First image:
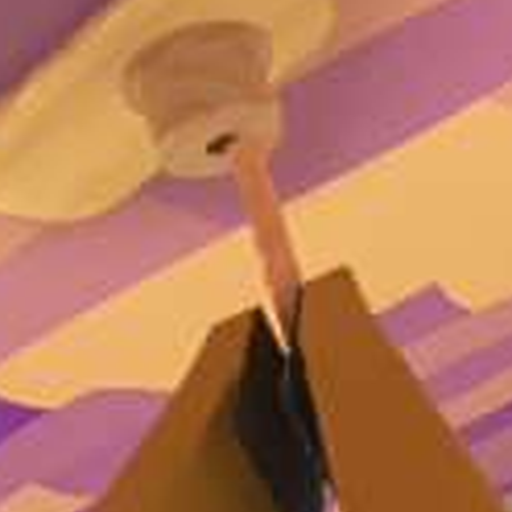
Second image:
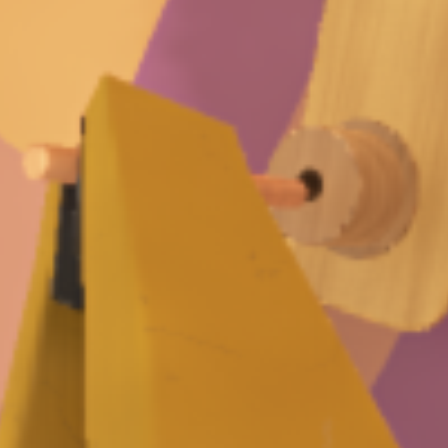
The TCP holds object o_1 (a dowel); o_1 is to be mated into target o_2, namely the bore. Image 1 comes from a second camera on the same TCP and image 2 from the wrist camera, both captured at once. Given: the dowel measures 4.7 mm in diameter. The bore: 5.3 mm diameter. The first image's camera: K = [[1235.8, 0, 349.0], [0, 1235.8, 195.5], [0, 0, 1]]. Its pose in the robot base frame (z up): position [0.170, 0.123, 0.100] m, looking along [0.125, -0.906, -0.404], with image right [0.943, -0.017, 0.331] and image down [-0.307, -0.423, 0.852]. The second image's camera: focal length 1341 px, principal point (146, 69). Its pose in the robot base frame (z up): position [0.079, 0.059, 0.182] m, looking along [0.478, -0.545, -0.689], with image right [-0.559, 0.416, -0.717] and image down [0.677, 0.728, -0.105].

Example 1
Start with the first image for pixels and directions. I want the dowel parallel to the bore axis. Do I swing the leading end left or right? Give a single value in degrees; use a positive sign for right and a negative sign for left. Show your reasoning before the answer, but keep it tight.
Leading end at (242, 141)
20 mm back along its center line: (280, 266)
If it were straight, that would be at (286, 264)
The difference has a component of 6.6 px left
At about 7.39 px/mm, that's 6.6 / 7.39 = 0.9 mm
Its rear end leans asin(0.9 / 20) = 3° that way, so its leading end points right
Final answer: -3

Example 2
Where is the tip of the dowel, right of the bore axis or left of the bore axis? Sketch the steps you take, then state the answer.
Leading end at (242, 141), bore at (223, 144)
Gap along the axis ≈ 0.2 mm
Pushed straight in, it lands at (242, 139)
Its miss has a component of 19.4 px right
Scale that way ≈ 7.06 px/mm
Offset = 19.4 / 7.06 = 2.7 mm
Final answer: Right

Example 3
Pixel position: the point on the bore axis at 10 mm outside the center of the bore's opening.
(244, 205)

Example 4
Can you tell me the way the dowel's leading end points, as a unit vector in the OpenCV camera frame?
[-0.29, -0.87, 0.40]

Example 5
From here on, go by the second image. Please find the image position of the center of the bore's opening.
(309, 184)

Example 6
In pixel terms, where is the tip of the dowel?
(297, 194)

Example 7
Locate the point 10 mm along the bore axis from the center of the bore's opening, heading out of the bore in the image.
(267, 181)

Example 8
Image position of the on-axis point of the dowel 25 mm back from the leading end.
(190, 181)

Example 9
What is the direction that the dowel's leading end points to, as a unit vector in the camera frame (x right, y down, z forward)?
[0.70, 0.15, 0.70]

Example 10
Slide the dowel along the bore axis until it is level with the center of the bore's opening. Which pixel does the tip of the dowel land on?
(298, 194)
